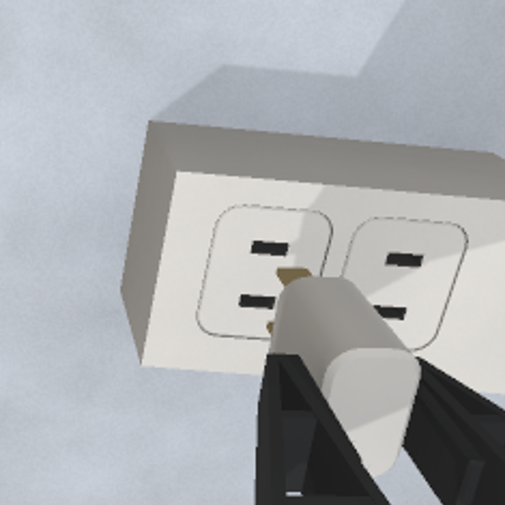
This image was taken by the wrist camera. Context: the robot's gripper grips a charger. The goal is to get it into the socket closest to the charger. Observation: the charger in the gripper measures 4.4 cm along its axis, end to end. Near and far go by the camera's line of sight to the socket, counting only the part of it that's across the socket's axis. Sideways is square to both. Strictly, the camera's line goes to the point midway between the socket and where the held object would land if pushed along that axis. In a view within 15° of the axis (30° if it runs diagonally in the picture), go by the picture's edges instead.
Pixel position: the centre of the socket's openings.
[263, 275]
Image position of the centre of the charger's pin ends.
[286, 297]
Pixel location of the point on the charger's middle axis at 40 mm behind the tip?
[356, 405]
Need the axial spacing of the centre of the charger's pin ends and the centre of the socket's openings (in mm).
5 mm
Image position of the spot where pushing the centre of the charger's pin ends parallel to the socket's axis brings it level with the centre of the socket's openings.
[278, 286]
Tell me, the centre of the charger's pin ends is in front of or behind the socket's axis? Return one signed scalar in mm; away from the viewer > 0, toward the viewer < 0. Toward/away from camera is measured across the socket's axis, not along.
4
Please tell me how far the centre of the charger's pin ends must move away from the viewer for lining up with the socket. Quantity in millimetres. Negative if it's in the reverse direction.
-4
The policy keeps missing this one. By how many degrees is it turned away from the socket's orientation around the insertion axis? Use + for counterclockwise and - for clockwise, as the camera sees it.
4°
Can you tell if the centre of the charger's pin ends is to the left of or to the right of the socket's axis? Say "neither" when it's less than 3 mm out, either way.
neither
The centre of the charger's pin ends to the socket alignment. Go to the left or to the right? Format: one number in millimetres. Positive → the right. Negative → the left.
-1
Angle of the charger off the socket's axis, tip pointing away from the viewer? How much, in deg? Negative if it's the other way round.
0
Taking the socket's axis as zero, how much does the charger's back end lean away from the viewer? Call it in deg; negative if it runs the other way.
0
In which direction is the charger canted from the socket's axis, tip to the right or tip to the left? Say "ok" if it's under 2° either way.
ok
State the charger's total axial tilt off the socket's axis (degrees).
0°
